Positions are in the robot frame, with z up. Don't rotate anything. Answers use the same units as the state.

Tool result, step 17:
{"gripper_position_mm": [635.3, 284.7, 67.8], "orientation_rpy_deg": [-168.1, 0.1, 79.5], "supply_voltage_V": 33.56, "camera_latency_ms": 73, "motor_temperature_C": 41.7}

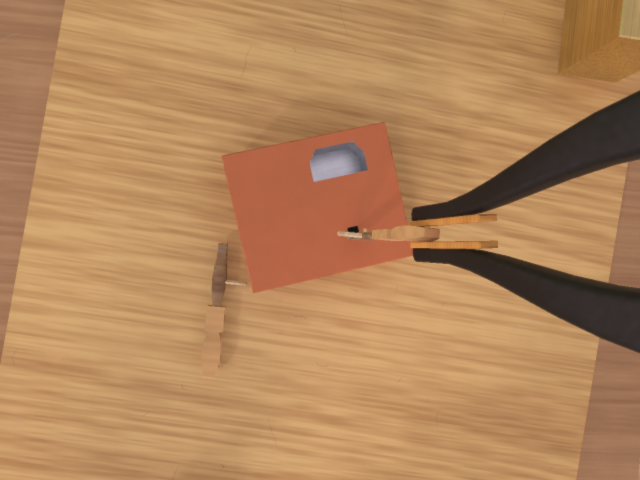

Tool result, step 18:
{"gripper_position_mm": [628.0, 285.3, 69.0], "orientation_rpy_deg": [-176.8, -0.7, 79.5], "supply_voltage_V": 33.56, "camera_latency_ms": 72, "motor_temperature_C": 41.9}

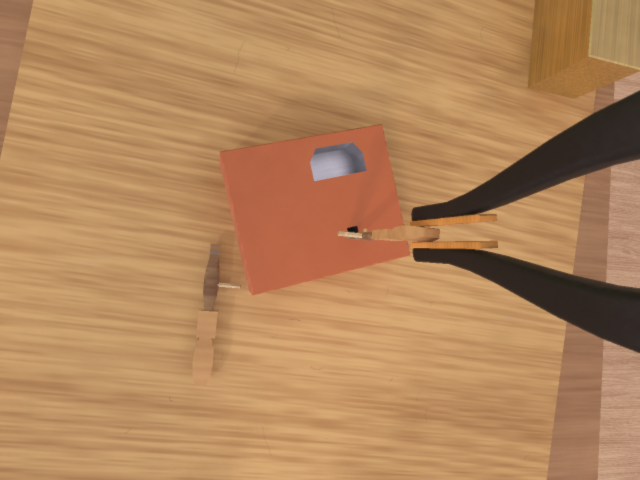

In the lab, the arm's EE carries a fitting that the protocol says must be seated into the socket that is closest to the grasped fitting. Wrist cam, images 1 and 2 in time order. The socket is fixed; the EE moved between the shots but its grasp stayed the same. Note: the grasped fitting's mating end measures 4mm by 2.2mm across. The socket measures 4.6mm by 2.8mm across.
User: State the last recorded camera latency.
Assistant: 72 ms
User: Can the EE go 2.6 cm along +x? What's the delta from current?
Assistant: [26.0, 0.0, 0.0]
